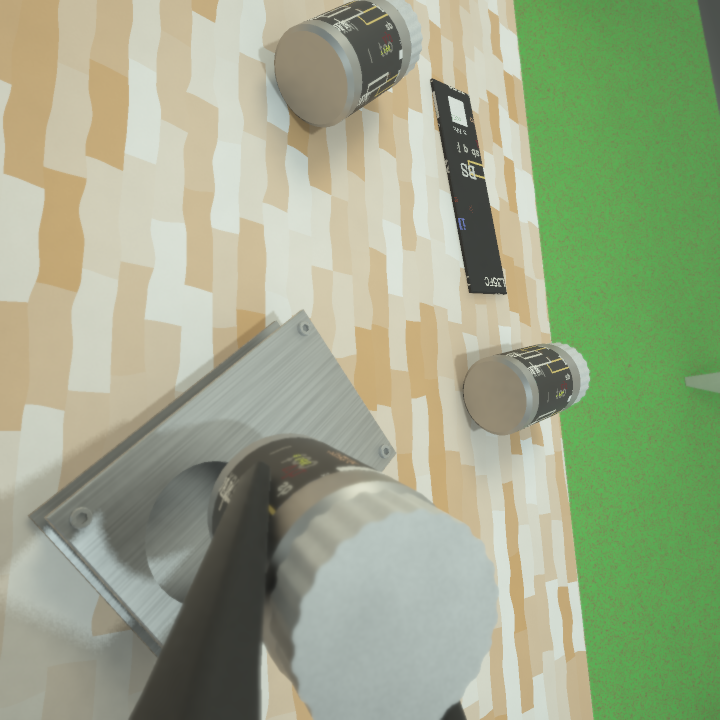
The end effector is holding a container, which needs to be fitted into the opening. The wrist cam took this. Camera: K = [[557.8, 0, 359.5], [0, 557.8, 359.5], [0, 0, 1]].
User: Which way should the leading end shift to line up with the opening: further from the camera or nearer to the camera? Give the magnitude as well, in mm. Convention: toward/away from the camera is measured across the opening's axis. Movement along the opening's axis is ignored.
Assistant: 3.4 mm nearer
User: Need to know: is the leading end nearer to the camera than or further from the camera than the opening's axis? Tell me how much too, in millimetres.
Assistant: 3.4 mm further
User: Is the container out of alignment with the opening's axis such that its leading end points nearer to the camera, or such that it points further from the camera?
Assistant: Further
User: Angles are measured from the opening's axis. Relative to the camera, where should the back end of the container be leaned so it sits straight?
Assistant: Away from the camera
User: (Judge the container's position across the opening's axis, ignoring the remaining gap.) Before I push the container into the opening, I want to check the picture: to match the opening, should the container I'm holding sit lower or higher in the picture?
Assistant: lower
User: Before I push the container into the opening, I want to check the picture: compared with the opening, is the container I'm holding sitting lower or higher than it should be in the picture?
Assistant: higher
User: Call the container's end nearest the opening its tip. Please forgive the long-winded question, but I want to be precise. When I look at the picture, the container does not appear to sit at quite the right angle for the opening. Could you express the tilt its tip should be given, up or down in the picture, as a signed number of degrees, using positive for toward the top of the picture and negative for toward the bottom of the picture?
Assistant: -17°
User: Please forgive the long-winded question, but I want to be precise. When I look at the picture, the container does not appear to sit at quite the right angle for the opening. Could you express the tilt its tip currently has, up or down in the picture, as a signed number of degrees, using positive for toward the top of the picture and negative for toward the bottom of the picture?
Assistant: +17°
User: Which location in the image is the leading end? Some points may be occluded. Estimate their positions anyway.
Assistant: (281,505)
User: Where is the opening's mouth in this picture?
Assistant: (215,531)
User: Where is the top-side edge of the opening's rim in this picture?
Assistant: (223,461)
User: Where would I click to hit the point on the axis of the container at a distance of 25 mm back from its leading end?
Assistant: (313,537)
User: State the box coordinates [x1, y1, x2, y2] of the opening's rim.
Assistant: [145, 461, 274, 607]
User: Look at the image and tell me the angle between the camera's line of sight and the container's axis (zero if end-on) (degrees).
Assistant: 24
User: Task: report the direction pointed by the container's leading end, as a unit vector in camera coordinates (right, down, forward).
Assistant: [-0.42, -0.05, 0.91]
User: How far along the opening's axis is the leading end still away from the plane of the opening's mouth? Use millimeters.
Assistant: 29.3 mm
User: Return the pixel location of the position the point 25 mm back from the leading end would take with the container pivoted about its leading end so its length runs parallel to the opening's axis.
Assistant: (340,506)
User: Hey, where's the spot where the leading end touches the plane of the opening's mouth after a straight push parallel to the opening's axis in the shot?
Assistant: (228,504)
